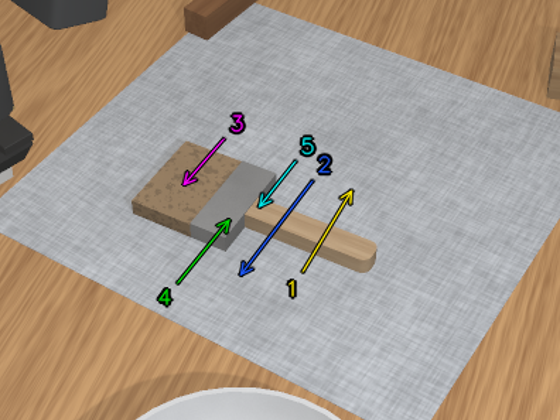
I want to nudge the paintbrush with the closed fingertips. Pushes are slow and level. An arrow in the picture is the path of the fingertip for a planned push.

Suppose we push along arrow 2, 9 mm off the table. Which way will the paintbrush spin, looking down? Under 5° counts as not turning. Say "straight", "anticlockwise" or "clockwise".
clockwise
